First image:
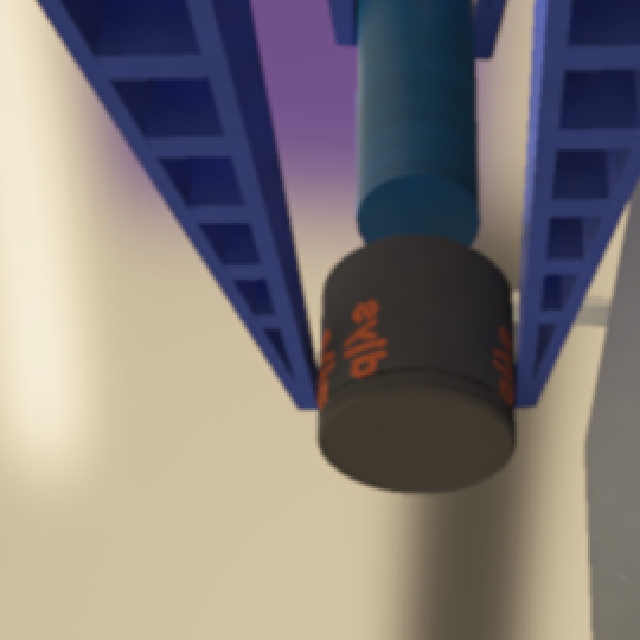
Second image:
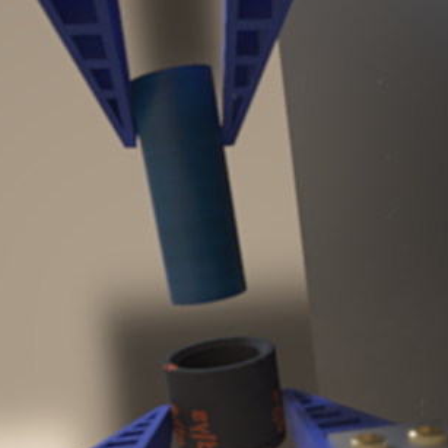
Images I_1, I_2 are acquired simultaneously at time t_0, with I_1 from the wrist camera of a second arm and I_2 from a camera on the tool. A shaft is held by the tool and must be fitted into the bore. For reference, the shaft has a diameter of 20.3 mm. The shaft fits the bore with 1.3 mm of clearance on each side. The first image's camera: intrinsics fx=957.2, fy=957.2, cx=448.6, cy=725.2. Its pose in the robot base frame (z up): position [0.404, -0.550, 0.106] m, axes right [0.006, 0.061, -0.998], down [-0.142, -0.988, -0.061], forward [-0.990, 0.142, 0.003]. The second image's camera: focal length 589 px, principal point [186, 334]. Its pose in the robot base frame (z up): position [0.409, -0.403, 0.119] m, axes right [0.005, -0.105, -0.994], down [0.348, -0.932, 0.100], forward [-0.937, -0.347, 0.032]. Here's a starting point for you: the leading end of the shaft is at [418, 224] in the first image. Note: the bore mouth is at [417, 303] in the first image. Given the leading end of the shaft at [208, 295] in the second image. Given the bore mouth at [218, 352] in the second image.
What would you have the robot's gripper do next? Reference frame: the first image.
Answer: It's lined up and straight, so push it straight in.
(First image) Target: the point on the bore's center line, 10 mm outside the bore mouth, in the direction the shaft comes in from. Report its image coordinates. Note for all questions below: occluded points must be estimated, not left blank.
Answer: [418, 249]
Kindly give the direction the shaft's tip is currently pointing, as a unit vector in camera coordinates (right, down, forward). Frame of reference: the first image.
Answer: [0.01, 0.97, -0.24]
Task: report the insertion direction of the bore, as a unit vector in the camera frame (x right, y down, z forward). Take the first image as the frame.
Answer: [0.00, 0.97, -0.24]
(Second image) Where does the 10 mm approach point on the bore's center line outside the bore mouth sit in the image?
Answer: [212, 316]
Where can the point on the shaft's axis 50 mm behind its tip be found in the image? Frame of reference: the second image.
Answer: [173, 94]
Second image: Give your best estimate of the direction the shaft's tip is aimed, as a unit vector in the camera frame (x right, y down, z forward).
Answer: [0.18, 0.95, 0.25]
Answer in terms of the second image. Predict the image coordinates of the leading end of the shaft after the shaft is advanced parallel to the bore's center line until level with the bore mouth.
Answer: [217, 351]
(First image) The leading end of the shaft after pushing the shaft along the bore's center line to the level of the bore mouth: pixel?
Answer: [417, 306]
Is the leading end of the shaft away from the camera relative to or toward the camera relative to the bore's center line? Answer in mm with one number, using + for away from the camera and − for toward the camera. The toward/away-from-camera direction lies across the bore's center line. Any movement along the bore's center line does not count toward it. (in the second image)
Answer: 1
